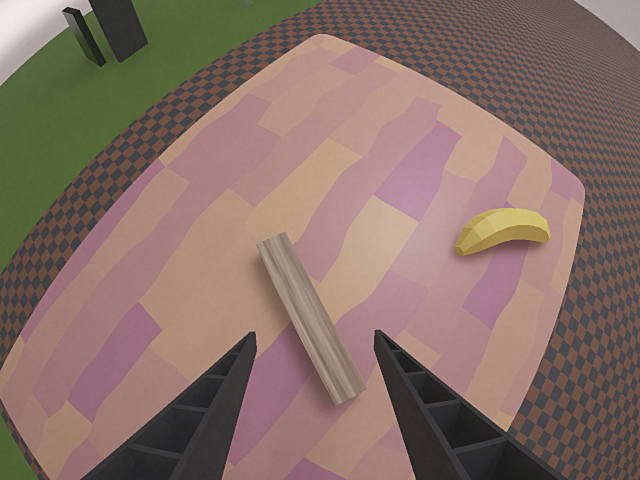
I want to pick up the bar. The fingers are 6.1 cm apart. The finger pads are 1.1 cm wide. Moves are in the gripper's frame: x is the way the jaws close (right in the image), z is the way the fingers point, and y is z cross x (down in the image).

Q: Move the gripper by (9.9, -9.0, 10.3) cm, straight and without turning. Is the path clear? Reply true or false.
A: true

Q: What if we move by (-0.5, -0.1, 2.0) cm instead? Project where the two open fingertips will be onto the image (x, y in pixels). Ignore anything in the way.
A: (253, 323) and (358, 322)

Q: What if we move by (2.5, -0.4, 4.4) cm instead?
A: (306, 305) and (399, 302)
